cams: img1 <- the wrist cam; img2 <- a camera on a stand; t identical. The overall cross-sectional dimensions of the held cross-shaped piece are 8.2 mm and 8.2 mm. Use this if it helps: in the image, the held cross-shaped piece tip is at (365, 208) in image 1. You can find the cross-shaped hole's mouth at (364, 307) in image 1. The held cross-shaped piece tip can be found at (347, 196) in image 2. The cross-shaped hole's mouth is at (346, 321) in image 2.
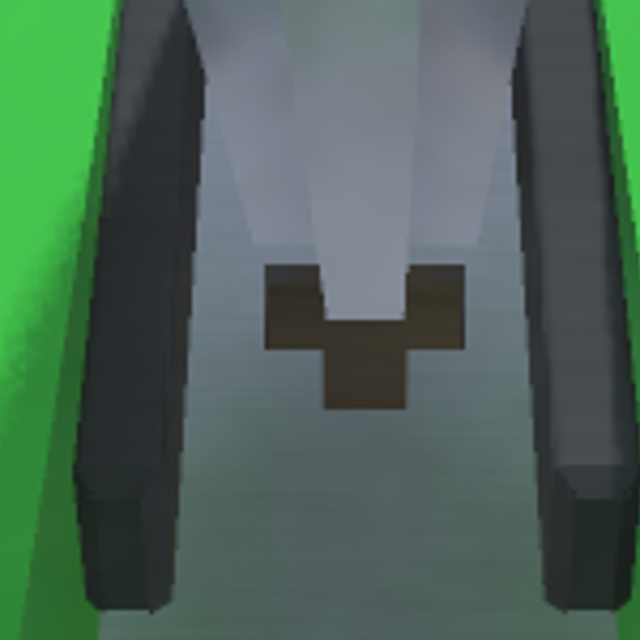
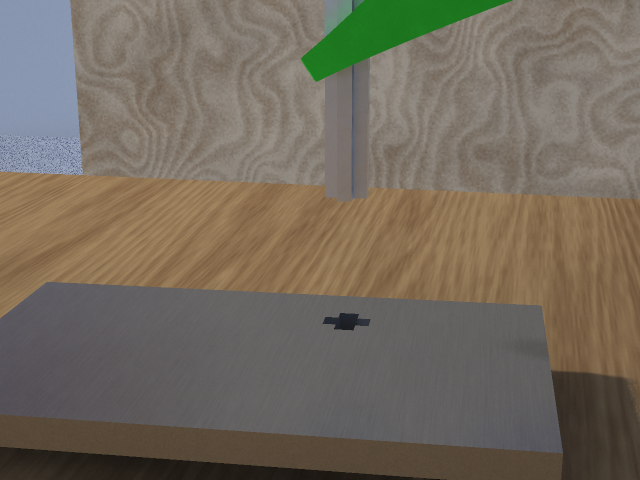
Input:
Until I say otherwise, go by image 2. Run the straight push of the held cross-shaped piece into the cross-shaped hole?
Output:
Yes. It's lined up and straight, so push it straight in.
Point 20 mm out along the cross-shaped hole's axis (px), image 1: (365, 236)
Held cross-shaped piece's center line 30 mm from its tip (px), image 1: (358, 10)
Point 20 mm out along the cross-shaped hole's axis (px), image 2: (346, 226)
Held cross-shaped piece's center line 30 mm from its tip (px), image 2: (347, 41)
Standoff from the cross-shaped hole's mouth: 26 mm
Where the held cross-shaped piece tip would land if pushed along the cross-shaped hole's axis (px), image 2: (346, 321)
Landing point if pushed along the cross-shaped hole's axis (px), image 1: (364, 307)

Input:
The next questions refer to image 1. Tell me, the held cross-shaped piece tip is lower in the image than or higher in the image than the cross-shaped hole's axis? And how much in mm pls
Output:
0 mm
